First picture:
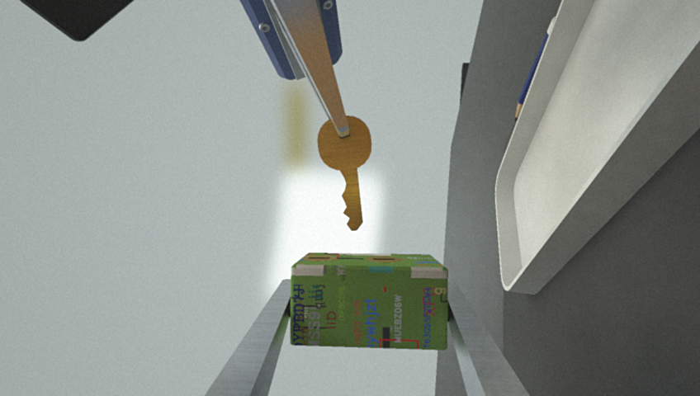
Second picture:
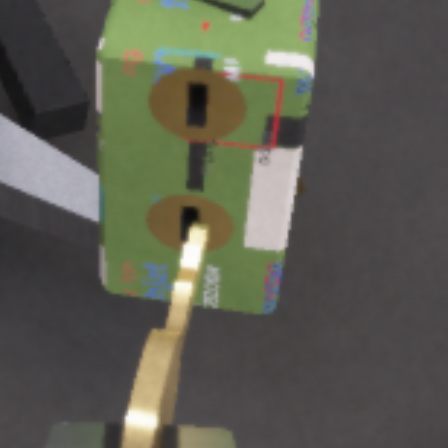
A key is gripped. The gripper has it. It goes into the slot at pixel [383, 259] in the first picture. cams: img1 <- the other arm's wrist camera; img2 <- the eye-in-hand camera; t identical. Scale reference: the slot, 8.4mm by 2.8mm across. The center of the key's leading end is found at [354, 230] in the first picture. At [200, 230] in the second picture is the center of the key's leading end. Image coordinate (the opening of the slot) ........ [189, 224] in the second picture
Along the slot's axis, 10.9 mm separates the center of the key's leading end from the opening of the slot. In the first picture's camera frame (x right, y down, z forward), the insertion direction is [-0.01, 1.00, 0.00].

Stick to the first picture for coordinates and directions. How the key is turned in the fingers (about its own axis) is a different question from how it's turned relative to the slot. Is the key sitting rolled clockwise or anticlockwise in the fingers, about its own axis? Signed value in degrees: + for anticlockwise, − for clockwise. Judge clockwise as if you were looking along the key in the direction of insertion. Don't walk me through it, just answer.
-1
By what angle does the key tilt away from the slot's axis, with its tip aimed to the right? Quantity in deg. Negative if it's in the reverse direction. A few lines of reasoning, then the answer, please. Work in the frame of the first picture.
Tip at [354, 230]
30 mm back along its center line: [346, 155]
If it were straight, that would be at [355, 155]
The difference has a component of 8.8 px to the left
At about 2.51 px/mm, that's 8.8 / 2.51 = 3.5 mm
Its back end leans asin(3.5 / 30) = 7° that way, so its tip points to the right
Final answer: 7
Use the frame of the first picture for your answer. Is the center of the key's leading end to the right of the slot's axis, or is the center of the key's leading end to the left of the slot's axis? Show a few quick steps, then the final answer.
Tip at [354, 230], slot at [383, 259]
Gap along the axis ≈ 10.9 mm
Pushed straight in, it lands at [354, 257]
Its miss has a component of 29.6 px to the left
Scale that way ≈ 2.53 px/mm
Offset = 29.6 / 2.53 = 11.7 mm
Final answer: Left
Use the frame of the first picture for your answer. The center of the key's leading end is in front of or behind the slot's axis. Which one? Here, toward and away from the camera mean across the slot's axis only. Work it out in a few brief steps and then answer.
The first picture: tip at [354, 230], slot at [383, 259]
The second picture: tip at [200, 230], slot at [189, 224]
Let g be the gap along the axis, d the offset away from the first picture's camera, and s the offset to the right in the first picture
s ≈ -11.7 mm
In the first picture it looks 11.0 mm out along the axis: 0.99 g + 0.17 d + 0.01 s = 11.0
In the second picture it looks 1.7 mm across the axis (right is positive): 1.0 d + 0.07 s = 1.7
Solving: g = 10.8 mm, d = 2.5 mm
Final answer: Behind
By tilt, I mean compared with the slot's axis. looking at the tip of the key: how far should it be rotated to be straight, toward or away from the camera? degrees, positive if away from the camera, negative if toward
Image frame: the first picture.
-3°
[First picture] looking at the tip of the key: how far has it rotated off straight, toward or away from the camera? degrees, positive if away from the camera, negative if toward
+3°
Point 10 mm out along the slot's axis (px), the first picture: [384, 233]
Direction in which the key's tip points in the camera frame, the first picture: [0.11, 0.99, 0.05]
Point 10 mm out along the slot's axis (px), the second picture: [180, 274]
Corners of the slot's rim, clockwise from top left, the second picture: [181, 205], [199, 207], [197, 242], [179, 240]
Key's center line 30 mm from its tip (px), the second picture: [158, 394]
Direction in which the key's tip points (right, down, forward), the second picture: [0.26, -0.61, 0.75]
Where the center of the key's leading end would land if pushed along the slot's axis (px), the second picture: [209, 175]
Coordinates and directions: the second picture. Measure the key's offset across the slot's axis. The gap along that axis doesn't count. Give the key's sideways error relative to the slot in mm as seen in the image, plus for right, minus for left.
+1.8 mm
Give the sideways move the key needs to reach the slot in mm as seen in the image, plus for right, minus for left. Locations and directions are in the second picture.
-1.8 mm
